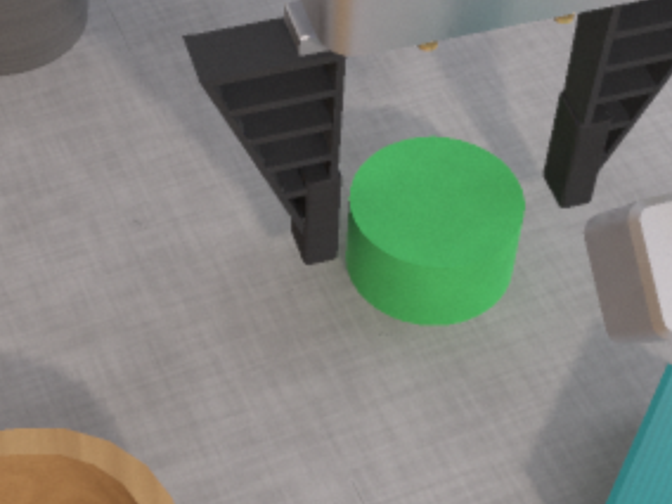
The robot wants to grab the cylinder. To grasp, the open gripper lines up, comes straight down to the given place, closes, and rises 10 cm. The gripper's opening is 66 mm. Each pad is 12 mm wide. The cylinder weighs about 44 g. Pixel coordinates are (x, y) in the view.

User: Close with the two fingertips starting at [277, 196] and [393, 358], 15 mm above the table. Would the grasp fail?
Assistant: Yes
